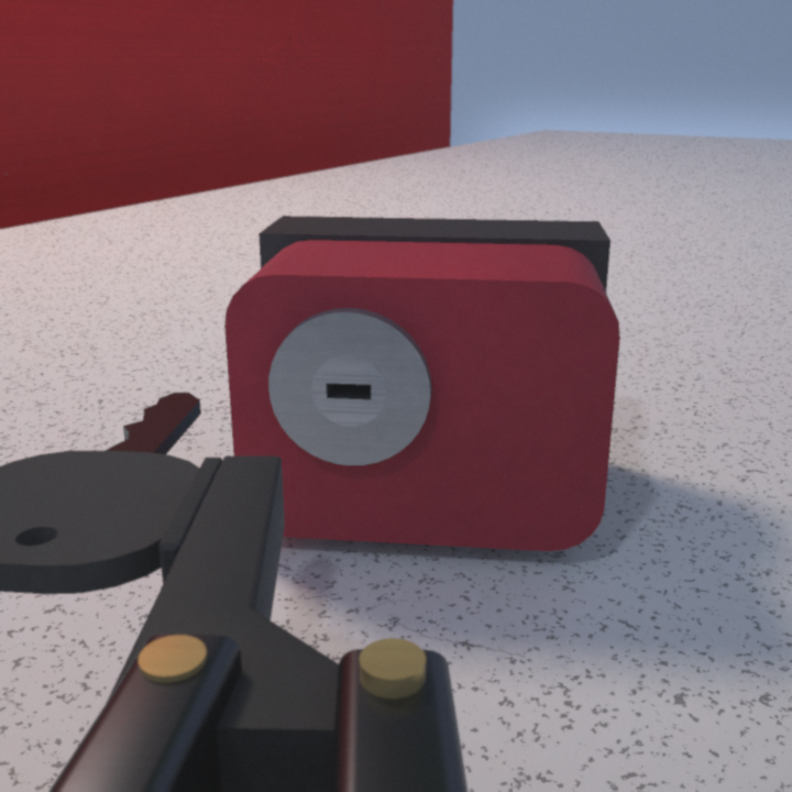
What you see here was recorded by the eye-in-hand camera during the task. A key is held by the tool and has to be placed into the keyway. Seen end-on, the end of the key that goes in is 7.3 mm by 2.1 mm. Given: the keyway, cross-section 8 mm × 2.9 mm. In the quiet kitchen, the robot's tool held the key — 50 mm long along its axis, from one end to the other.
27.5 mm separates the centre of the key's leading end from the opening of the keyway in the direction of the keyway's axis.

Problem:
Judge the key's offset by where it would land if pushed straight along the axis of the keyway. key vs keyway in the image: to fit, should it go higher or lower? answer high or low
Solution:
low
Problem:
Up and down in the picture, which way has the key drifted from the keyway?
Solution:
Up
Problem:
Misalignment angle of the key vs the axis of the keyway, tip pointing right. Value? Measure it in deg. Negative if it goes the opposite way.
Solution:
0
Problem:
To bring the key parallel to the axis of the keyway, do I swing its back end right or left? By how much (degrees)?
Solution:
0 deg
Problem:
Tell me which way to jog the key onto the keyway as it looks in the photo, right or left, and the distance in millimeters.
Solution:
Right, 20.3 millimeters
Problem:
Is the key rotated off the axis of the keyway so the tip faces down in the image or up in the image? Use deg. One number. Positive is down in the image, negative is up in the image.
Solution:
+1
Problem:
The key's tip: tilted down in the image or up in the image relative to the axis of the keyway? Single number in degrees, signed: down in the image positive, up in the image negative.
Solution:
+1
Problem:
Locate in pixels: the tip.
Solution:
(182, 399)
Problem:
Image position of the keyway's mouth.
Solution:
(348, 391)
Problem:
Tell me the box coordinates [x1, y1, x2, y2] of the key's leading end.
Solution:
[174, 391, 190, 406]
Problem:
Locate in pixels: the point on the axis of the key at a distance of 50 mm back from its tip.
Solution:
(13, 576)
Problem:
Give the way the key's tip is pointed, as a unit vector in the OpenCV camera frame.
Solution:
[0.10, -0.33, 0.94]
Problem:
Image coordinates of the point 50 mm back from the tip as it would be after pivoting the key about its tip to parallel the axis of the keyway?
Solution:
(11, 585)
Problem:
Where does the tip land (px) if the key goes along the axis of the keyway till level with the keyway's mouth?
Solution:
(233, 343)
